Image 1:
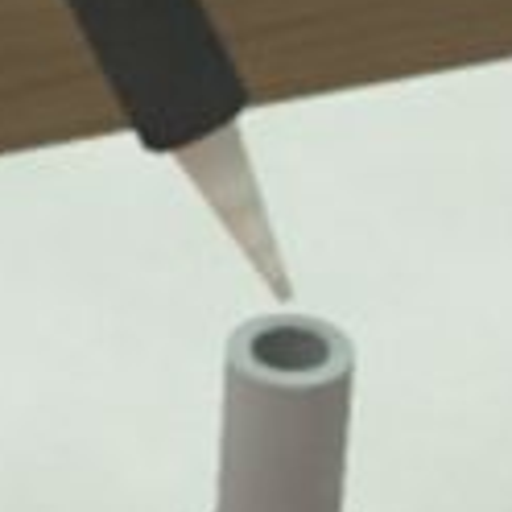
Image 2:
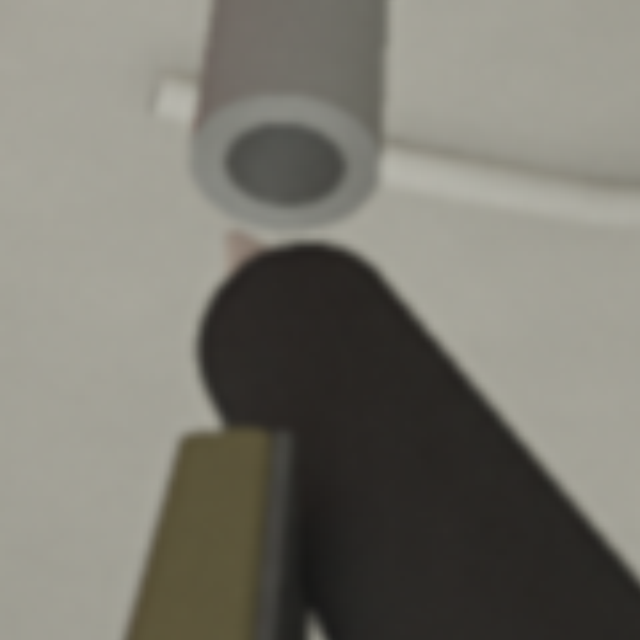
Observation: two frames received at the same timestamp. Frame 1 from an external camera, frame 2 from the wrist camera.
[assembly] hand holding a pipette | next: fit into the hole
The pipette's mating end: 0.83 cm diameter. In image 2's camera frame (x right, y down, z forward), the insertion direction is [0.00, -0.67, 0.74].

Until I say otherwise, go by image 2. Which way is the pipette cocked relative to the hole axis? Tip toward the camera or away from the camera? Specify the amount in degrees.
Away, 32°
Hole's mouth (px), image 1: [290, 349]
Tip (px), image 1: [287, 300]
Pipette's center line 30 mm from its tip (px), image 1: [160, 53]
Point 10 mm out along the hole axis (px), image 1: [295, 271]
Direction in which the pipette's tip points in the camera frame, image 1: [0.45, 0.87, 0.19]
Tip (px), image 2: [235, 240]
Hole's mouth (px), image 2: [285, 165]
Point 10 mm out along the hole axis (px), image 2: [274, 268]
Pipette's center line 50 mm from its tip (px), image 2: [430, 541]
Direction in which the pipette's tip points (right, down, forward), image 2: [-0.29, -0.19, 0.94]
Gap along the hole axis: 8.1 mm
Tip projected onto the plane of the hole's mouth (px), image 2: [245, 158]
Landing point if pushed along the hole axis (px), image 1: [283, 363]
